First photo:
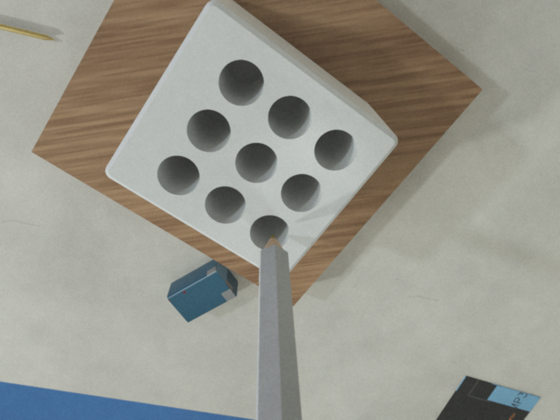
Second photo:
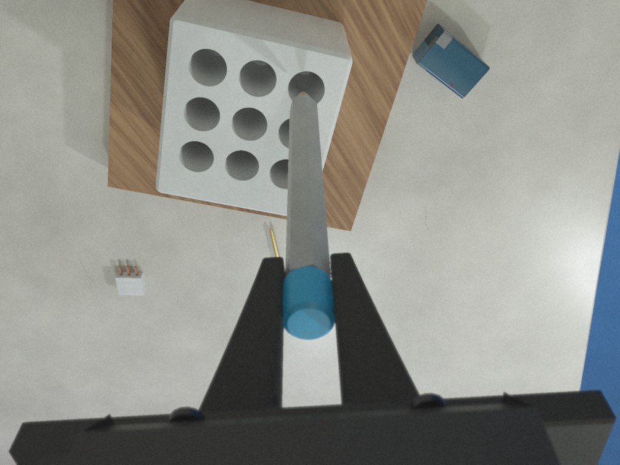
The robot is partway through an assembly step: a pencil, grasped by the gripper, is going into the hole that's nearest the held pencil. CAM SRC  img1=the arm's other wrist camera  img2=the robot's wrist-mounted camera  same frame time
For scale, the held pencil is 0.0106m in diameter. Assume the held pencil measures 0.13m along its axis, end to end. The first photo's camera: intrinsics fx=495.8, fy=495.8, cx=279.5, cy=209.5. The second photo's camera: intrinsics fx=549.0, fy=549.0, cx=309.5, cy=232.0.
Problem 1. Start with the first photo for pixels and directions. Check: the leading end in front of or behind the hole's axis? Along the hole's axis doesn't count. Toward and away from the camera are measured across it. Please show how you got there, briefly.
The first photo: leading end at (272, 236), hole at (269, 233)
The second photo: leading end at (302, 92), hole at (306, 89)
Let g be the gap along the axis, d the offset away from the first photo's camera, and s the offset to the right in the first photo
s ≈ 1.2 mm
In the first photo it looks 1.2 mm out along the axis: 0.46 g + 0.89 d - 0.01 s = 1.2
In the second photo it looks 0.9 mm out along the axis: 0.34 g - 0.35 d - 0.87 s = 0.9
Solving: g = 4.6 mm, d = -1.0 mm
=> in front
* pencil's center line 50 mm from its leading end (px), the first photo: (275, 321)
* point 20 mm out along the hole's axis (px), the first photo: (270, 260)
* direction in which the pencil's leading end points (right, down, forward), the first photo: [-0.03, -0.41, 0.91]
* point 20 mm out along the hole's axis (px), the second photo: (307, 108)
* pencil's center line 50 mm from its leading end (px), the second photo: (304, 147)
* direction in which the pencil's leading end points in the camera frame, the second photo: [-0.02, -0.57, 0.82]
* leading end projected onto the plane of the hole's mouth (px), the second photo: (302, 87)
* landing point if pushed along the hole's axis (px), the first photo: (272, 230)

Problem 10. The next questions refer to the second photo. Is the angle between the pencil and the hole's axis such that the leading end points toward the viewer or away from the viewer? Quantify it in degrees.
0 deg

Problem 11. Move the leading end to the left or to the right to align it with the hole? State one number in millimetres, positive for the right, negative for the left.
1.4

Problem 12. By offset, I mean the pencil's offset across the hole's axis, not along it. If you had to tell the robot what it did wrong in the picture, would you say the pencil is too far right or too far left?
I'd say it's too far left.
